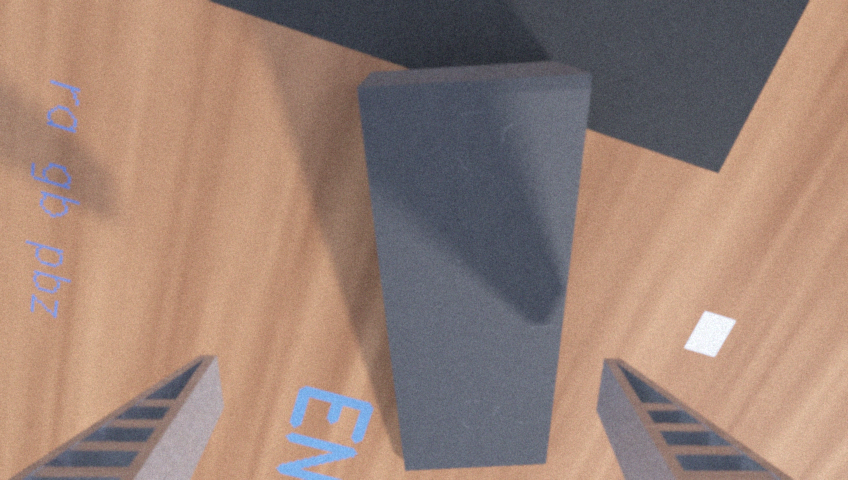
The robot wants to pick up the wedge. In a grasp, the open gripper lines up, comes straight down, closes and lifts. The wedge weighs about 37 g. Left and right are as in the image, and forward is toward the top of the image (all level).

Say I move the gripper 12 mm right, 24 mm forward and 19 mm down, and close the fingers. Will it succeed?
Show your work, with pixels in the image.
Open fingertips: [302, 211] and [649, 215]
Their height above the table: 6 mm
Way in: clear.
The fingers overlap it by 15 mm from their tips.
Width at the pads: 32 mm
Once gripped, the pads press on it head-on.
Weight: about 37 g
Center of mass: [470, 253], 7 mm horizontally from the middle of where it's gripped
The pads can hold that.
Answer: Yes

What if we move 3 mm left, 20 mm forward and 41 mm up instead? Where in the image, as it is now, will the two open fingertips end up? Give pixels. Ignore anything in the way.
[13, 462] and [728, 467]
